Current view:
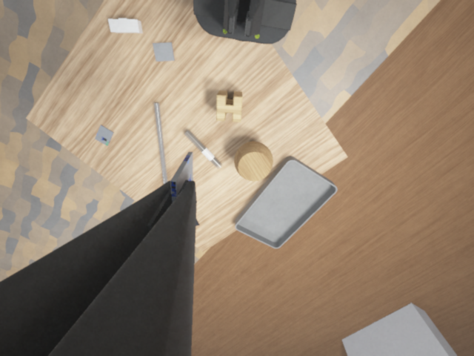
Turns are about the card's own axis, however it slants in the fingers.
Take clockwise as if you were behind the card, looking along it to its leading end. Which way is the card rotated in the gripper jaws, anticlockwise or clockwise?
Clockwise
